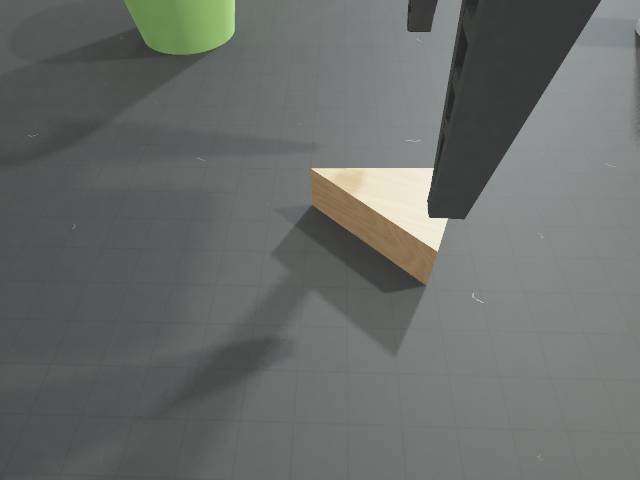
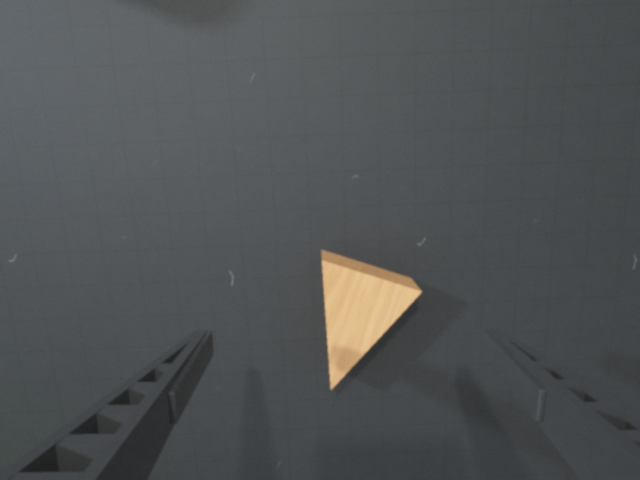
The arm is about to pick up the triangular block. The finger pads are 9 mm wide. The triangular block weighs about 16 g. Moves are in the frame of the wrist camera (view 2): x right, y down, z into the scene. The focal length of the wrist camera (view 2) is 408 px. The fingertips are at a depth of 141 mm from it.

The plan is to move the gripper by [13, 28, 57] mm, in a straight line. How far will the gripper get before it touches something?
All the way

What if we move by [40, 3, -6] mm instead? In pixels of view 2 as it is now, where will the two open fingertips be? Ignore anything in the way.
[329, 356] and [606, 355]

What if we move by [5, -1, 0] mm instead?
[228, 340] and [494, 339]

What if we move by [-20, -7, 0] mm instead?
[155, 321] and [421, 319]

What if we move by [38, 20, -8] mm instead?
[323, 408] and [605, 406]
